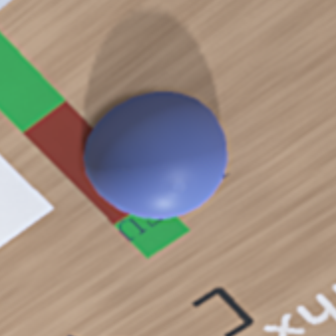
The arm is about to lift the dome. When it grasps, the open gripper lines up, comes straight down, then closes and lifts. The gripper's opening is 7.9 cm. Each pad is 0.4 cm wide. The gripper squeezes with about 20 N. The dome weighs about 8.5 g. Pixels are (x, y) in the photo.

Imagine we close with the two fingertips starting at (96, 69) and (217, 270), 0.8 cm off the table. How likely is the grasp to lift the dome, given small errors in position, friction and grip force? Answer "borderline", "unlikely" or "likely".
borderline
